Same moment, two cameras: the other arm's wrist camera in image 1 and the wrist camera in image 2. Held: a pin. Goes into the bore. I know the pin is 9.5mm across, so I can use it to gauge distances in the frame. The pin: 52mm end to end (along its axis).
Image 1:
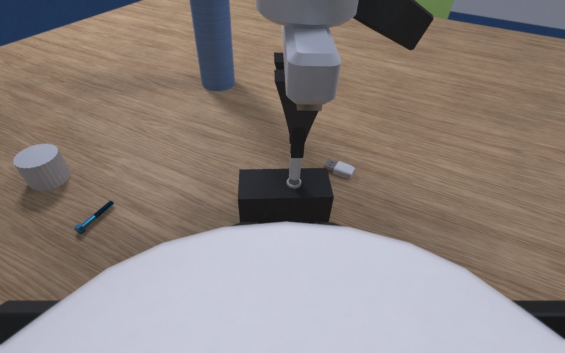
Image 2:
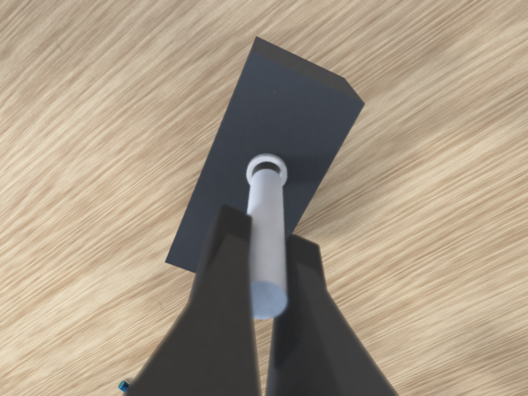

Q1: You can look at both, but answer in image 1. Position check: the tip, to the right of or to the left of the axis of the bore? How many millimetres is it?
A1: 0.0 mm
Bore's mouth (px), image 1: [294, 181]
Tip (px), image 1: [294, 176]
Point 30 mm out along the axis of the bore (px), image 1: [296, 154]
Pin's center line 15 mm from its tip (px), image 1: [295, 163]
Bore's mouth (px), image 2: [266, 175]
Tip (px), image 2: [266, 183]
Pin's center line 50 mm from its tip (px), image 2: [262, 291]
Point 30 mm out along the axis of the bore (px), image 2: [264, 223]
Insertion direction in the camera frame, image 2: [0.02, -0.46, 0.89]
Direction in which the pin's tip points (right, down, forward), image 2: [0.02, -0.46, 0.89]
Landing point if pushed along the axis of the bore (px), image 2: [266, 175]
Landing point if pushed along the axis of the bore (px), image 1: [294, 181]
